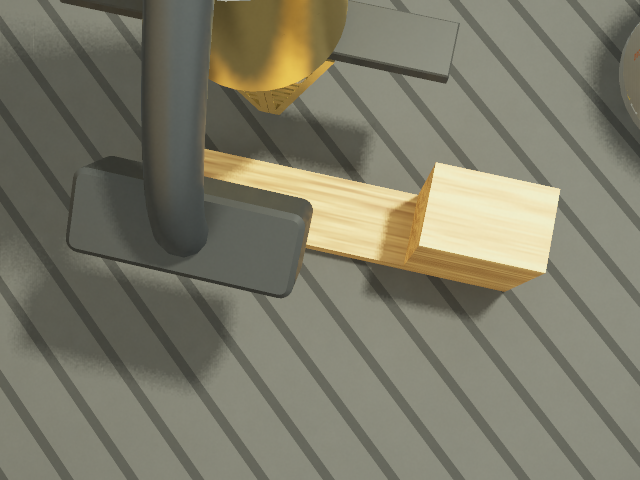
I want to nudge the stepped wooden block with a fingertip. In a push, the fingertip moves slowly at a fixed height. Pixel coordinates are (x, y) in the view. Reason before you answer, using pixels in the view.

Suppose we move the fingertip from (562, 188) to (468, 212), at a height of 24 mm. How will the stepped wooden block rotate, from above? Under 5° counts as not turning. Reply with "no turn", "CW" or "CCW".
Center of mass: (418, 224)
The line of the push goes through the center of mass.
The fingertip meets that side 63° from head-on, so it slides along it, and the force ends up left of the center of mass.
That turns it clockwise.
Answer: CW
